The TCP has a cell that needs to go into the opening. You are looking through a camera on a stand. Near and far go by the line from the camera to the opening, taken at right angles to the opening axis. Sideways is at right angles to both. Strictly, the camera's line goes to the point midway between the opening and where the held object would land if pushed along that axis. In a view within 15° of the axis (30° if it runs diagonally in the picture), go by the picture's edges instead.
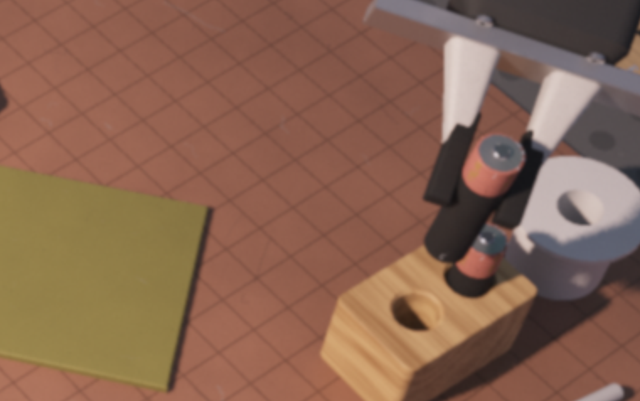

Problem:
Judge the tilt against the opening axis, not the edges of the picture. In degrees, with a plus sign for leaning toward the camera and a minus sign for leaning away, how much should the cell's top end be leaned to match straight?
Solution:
-5°

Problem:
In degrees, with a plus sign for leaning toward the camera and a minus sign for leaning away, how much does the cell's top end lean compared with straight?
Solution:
+5°

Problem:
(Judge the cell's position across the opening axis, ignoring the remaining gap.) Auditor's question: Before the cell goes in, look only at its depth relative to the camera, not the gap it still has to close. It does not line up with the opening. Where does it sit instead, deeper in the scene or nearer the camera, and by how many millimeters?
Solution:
Nearer the camera, 6 mm

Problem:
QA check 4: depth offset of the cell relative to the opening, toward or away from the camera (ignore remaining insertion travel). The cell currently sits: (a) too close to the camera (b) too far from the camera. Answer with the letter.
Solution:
a

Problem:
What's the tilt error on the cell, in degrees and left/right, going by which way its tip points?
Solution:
5° left
